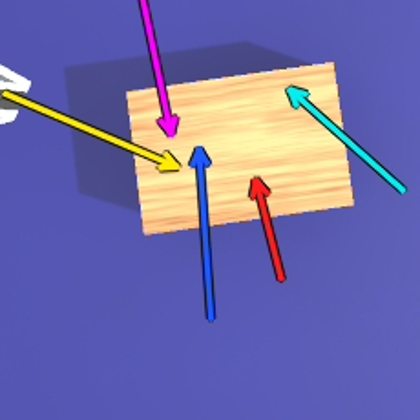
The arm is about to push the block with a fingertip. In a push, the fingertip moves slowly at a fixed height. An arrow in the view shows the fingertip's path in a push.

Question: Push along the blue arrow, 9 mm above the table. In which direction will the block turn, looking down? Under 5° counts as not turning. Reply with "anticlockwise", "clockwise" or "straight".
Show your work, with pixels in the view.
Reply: The push goes from (210, 318) to (199, 149).
In the view, it goes mostly up.
The center of mass is at (246, 146).
The push's line passes left of the center of mass.
Pushing up, left of the center of mass, turns it clockwise.
Answer: clockwise
